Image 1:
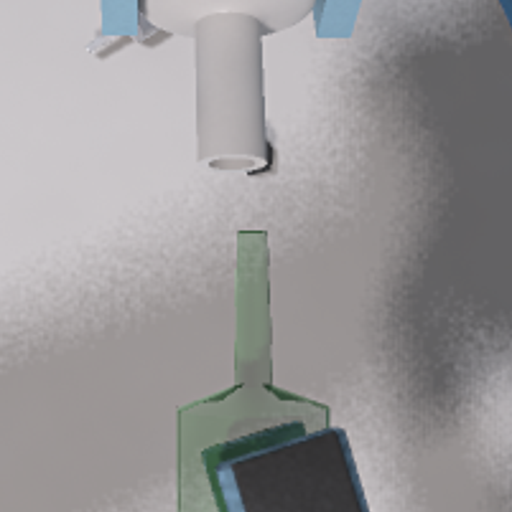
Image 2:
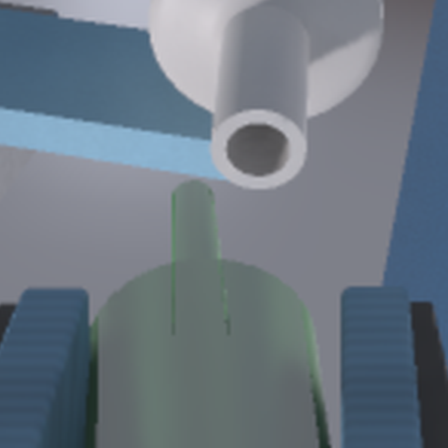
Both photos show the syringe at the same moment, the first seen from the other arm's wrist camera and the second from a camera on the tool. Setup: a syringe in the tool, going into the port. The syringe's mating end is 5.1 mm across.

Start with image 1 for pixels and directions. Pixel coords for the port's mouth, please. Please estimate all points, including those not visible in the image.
(232, 164)
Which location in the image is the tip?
(252, 231)
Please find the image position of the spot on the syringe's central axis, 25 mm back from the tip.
(253, 420)
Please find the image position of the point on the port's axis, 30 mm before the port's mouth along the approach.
(235, 377)
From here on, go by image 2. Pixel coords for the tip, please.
(192, 197)
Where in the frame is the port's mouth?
(258, 149)
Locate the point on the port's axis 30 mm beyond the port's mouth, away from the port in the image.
(246, 337)
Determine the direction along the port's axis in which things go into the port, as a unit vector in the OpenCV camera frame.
[-0.01, -0.47, 0.88]
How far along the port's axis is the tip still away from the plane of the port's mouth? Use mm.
10.9 mm
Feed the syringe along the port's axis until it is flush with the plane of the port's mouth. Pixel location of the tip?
(199, 135)
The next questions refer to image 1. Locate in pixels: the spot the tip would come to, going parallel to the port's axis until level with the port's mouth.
(249, 152)
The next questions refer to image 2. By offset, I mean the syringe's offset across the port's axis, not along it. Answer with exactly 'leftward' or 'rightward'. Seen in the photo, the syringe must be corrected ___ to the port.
rightward
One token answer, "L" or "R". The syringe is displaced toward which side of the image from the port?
L
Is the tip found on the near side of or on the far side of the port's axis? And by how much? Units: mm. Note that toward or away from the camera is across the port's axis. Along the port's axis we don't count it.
Near side, 1.2 mm
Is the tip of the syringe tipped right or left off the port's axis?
Left
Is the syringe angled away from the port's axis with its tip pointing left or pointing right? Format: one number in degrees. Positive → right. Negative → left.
-5.6
